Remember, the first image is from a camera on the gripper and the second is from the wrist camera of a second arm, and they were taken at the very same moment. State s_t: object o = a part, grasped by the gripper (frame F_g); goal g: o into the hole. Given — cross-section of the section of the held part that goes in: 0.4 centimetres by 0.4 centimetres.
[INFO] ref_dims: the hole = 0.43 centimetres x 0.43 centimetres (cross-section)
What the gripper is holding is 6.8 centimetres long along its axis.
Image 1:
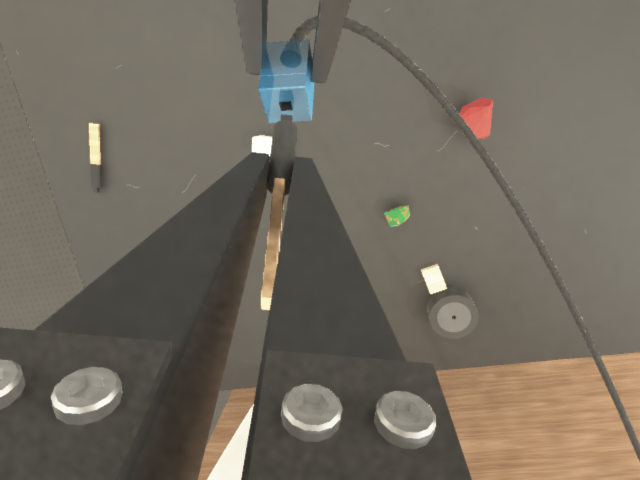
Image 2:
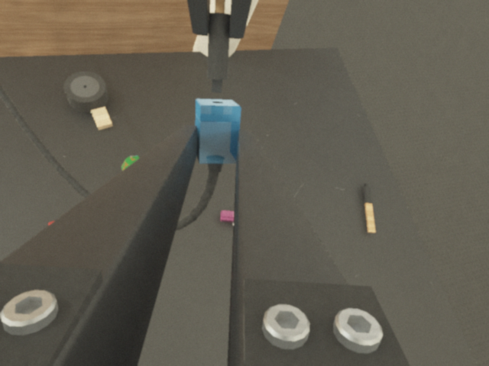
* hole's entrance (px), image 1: (285, 106)
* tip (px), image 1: (286, 118)
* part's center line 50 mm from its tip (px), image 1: (273, 244)
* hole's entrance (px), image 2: (217, 102)
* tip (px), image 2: (216, 92)
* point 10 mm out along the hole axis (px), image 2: (218, 77)
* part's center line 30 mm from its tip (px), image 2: (219, 11)
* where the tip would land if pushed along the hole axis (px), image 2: (216, 101)
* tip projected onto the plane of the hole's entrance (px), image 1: (287, 110)
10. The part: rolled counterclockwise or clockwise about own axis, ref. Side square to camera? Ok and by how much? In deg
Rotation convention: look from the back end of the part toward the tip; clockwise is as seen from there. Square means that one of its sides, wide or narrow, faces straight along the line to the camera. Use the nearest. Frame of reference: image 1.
Unclear from this view: somewhere between 16° clockwise and 12° counterclockwise. I'd look again from closer, or from another side.
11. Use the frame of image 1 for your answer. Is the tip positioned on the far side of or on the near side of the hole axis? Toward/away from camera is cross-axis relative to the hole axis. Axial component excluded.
far side
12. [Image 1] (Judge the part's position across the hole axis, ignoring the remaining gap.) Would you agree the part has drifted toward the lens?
No
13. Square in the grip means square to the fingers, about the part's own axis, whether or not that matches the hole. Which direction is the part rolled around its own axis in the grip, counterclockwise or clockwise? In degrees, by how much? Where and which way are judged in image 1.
Can't tell exactly from this view: probably between 10° clockwise and 18° counterclockwise. I'd look again from closer, or from another side.
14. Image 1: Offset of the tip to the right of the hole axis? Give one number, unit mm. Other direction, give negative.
0.7
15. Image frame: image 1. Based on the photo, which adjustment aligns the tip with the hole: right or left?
left
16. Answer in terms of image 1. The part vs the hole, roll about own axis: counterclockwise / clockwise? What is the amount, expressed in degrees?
Hard to tell from this view: probably between 30° clockwise and 2° clockwise. A closer look or another angle would help.
